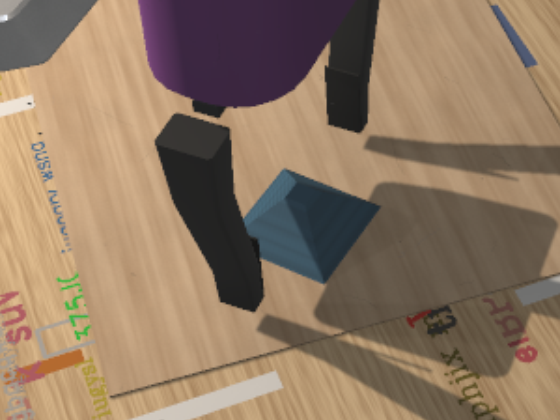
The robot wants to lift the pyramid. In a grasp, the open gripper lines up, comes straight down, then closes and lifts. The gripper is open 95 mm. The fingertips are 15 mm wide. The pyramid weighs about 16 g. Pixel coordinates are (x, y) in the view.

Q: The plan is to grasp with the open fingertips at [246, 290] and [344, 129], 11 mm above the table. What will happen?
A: It slips out of the fingers as they lift.
